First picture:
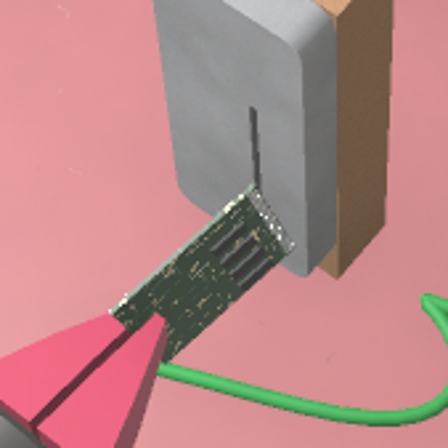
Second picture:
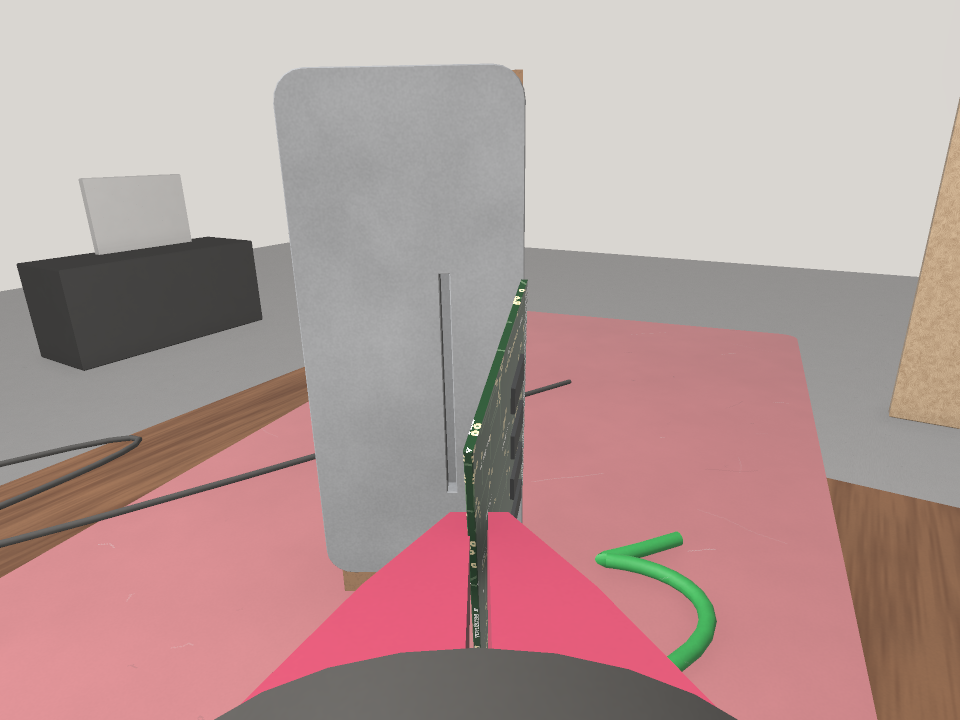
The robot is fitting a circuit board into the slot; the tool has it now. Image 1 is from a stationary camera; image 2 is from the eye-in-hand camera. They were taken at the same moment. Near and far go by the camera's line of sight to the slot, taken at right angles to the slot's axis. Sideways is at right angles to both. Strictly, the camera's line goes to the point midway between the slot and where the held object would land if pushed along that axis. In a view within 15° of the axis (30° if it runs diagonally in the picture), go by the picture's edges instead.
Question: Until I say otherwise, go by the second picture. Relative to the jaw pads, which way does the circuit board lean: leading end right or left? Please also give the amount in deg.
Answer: 12° right

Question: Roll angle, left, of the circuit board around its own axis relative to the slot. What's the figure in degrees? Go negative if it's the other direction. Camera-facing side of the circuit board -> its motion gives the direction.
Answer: -1

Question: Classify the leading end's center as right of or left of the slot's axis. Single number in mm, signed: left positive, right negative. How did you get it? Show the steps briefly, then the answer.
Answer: Leading end at [522, 392], slot at [448, 390]
Gap along the axis ≈ 14.8 mm
Pushed straight in, it lands at [519, 373]
Its miss has a component of 70.8 px right
Scale that way ≈ 3.38 px/mm
Offset = 70.8 / 3.38 = 20.9 mm
Answer: -20.9

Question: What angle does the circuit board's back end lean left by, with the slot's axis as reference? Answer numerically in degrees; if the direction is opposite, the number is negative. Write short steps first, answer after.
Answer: Leading end at [522, 392]
50 mm back along its center line: [485, 539]
If it were straight, that would be at [538, 491]
The difference has a component of 52.5 px left
At about 5.04 px/mm, that's 52.5 / 5.04 = 10.4 mm
Its back end leans asin(10.4 / 50) = 12° that way, so its leading end points right
Answer: 12

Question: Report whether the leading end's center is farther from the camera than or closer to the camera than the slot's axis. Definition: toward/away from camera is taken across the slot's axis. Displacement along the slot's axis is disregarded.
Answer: closer

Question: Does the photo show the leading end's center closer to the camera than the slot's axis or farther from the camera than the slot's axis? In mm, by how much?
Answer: 5.1 mm closer

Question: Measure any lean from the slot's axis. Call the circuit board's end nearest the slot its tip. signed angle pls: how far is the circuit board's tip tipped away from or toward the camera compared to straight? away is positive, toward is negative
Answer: -15°

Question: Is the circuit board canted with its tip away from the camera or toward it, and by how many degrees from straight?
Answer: Tip toward the camera, 15°
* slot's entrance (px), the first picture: [256, 162]
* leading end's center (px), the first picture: [275, 216]
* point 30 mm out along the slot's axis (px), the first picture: [200, 222]
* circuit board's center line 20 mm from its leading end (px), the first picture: [230, 256]
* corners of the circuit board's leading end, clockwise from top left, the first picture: [253, 183], [257, 187], [295, 246], [292, 243]
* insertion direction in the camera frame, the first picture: [0.58, -0.62, 0.52]
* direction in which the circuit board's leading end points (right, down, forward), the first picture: [0.73, -0.64, 0.22]
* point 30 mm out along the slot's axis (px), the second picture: [442, 435]
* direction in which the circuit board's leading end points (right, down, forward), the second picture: [0.21, -0.56, 0.80]
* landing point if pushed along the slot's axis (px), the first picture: [302, 186]
